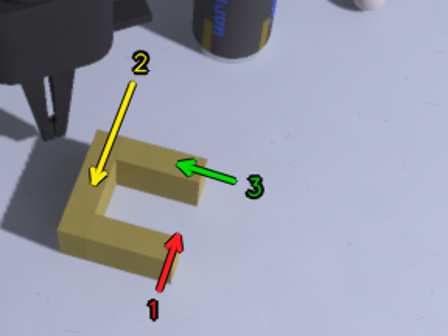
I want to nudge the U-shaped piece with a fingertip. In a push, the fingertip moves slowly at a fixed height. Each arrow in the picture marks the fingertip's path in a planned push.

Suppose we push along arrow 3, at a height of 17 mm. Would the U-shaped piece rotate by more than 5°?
Yes
